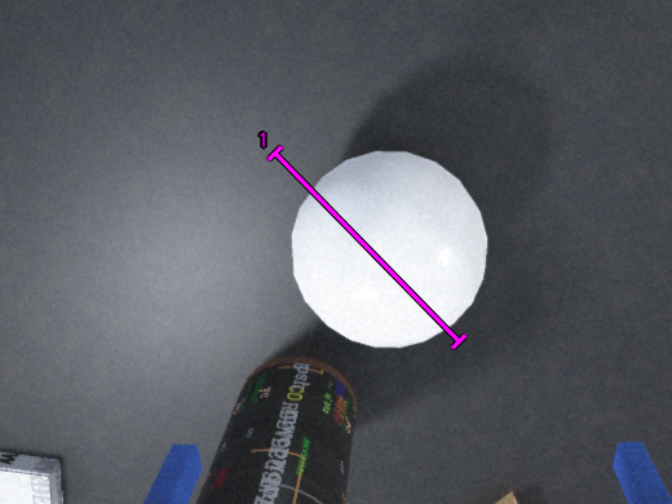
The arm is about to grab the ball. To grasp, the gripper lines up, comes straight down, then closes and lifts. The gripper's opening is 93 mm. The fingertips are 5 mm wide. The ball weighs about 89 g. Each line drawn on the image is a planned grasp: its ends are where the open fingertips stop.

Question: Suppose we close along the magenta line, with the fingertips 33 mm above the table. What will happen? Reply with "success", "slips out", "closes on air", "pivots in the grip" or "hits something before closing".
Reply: success
